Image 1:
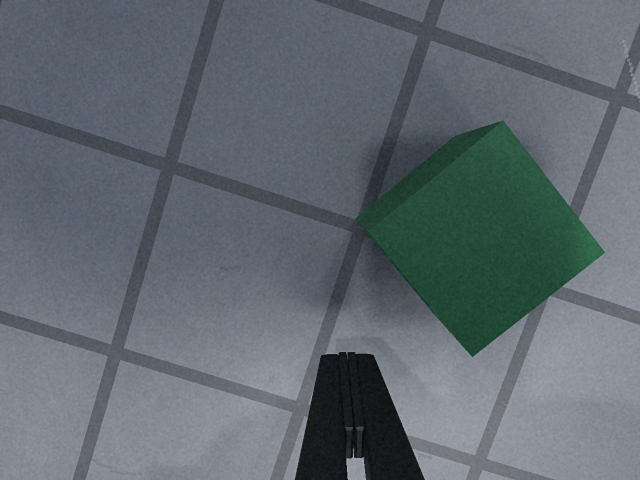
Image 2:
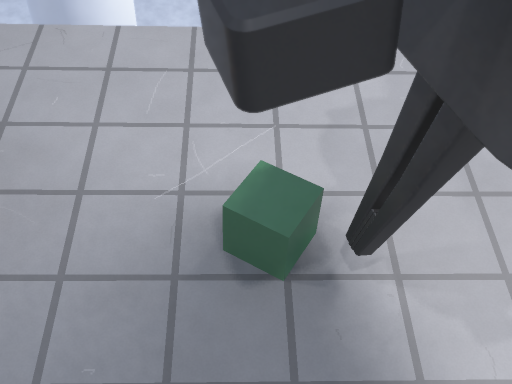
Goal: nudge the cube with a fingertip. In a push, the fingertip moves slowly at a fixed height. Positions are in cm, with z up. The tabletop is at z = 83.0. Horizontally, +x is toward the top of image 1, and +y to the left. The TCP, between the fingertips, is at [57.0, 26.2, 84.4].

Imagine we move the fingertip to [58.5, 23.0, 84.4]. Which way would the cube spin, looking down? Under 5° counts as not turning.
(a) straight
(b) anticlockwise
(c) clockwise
b
